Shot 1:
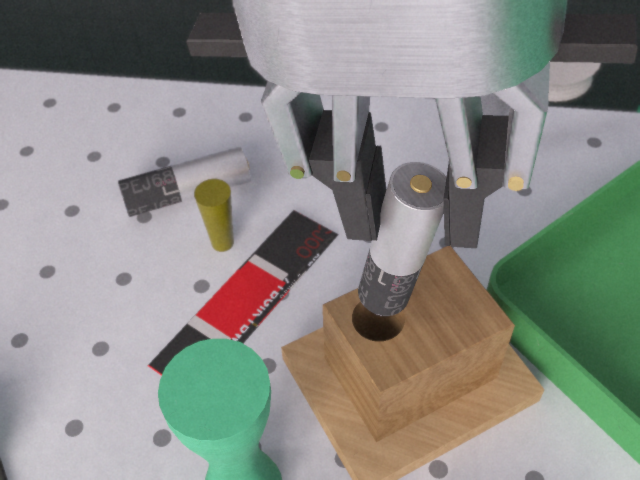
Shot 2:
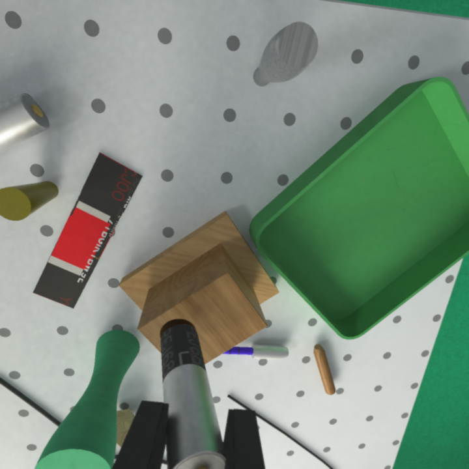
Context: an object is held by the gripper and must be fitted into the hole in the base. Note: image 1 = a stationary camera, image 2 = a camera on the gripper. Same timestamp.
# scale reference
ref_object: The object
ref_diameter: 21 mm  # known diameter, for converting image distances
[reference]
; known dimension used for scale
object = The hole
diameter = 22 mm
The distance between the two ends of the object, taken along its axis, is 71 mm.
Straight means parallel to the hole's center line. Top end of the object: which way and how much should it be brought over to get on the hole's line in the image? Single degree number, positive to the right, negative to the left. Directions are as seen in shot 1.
-8°
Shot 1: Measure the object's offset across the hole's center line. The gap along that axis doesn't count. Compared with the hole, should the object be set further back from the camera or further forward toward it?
Further forward
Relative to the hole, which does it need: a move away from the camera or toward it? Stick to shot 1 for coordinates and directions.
toward
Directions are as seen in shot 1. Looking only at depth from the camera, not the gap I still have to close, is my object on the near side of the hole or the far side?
It's on the far side.
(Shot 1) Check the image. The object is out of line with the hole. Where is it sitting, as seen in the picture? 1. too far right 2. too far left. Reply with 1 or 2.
1
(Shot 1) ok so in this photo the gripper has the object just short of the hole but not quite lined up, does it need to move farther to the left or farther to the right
farther to the left
